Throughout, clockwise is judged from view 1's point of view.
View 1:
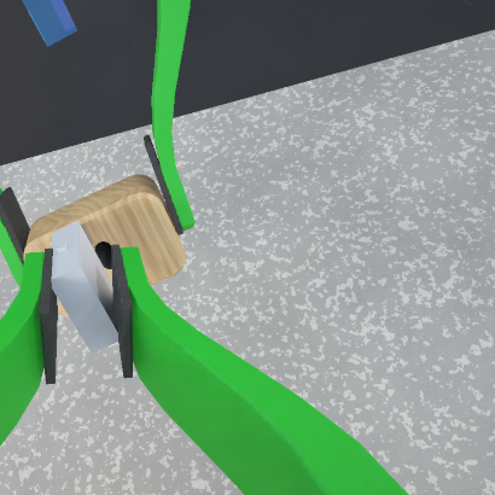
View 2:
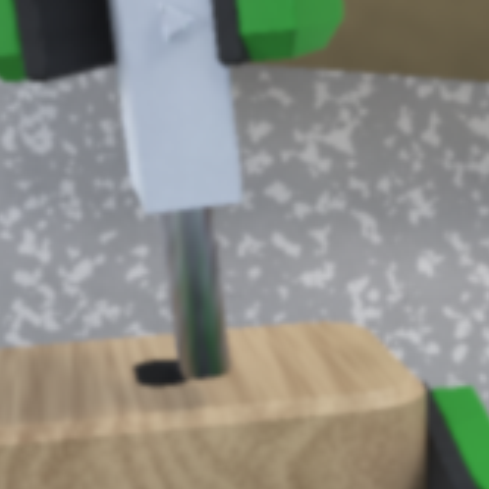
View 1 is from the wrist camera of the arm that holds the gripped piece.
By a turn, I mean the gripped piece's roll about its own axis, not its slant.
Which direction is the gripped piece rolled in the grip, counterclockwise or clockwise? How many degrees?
counterclockwise, 24 degrees
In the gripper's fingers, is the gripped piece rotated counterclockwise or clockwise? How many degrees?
counterclockwise, 24 degrees
